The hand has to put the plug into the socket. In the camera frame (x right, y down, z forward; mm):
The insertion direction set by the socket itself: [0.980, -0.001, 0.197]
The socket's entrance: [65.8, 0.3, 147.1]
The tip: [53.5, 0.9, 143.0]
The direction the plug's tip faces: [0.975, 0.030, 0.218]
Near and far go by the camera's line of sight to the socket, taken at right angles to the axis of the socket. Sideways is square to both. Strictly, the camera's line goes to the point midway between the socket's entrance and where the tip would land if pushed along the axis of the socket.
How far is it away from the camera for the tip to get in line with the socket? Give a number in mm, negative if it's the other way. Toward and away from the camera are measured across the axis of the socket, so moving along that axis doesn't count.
2

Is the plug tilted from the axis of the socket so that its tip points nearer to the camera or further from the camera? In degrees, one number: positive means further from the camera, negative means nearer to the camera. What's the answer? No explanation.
1

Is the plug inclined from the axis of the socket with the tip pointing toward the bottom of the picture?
Yes

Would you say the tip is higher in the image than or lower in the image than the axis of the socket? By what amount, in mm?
Lower, 1 mm
